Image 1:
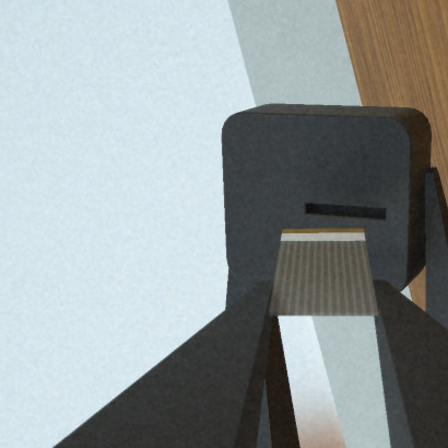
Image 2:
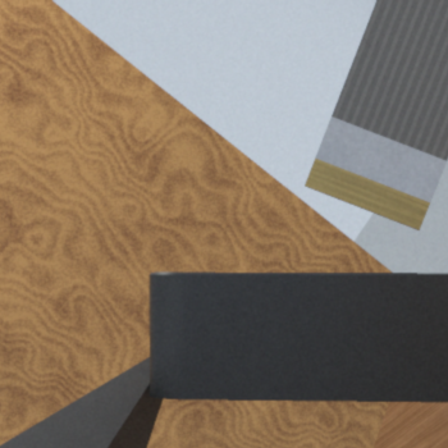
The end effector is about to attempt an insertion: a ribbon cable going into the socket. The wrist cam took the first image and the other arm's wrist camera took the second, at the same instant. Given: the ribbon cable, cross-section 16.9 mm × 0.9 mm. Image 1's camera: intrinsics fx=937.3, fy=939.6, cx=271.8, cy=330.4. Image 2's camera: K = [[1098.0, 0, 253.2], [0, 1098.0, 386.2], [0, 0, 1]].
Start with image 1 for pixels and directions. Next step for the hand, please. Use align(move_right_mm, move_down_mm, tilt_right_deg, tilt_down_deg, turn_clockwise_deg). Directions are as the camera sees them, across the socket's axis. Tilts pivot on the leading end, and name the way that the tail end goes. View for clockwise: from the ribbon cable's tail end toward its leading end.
align(1.5, -2.2, -21, 2, 0)
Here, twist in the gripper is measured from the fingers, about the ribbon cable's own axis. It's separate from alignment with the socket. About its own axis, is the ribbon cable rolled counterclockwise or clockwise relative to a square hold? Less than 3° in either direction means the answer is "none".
none
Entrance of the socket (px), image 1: [344, 211]
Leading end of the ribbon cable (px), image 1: [322, 230]
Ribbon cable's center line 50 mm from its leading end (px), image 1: [323, 303]
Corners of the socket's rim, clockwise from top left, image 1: [305, 203], [385, 209], [385, 219], [305, 213]
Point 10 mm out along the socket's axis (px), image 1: [328, 222]
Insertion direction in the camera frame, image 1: [0.41, -0.33, 0.85]
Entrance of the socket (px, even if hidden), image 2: [371, 274]
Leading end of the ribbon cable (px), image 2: [361, 208]
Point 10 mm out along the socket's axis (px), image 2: [372, 201]
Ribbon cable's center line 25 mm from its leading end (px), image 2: [430, 34]
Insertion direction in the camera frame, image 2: [0.00, 1.00, 0.09]
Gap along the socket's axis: 9.0 mm
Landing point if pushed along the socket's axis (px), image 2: [360, 273]
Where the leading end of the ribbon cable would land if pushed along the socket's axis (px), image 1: [337, 220]
